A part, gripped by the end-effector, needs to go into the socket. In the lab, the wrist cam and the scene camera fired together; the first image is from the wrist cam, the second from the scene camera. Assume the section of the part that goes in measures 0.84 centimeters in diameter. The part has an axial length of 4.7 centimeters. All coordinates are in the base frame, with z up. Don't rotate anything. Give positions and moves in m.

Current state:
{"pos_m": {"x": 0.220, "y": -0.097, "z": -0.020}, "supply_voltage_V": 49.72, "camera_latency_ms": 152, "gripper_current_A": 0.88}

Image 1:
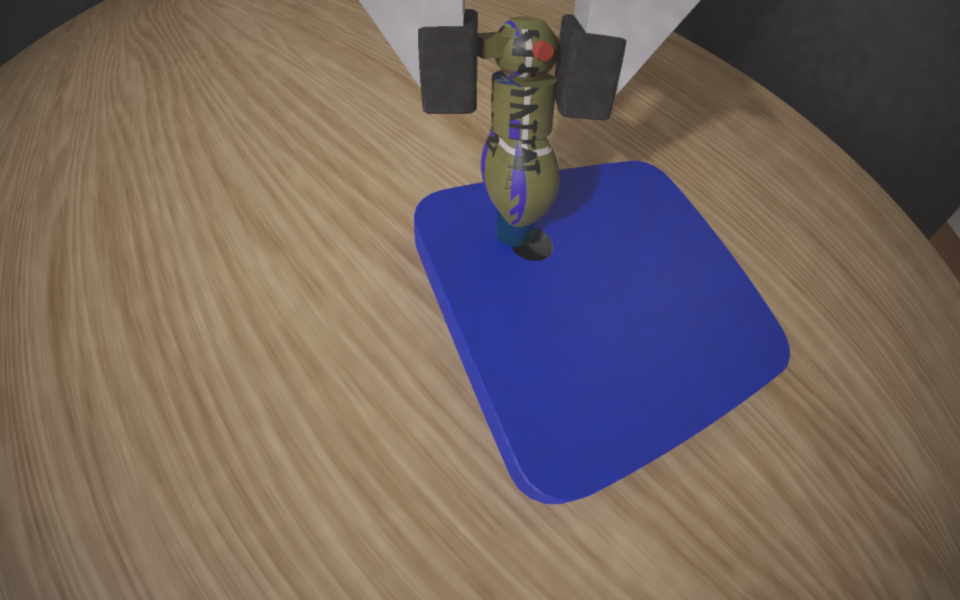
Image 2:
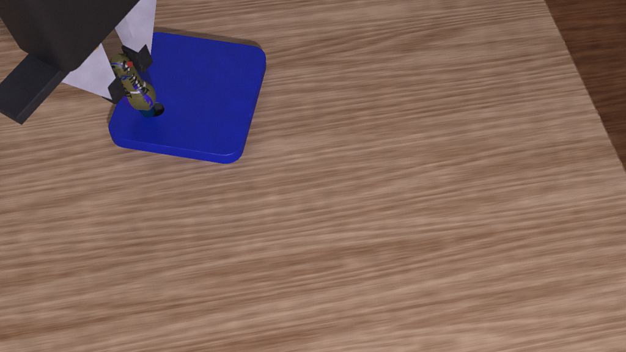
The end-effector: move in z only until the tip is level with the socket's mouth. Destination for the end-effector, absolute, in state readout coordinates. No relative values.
{"x": 0.220, "y": -0.097, "z": -0.021}
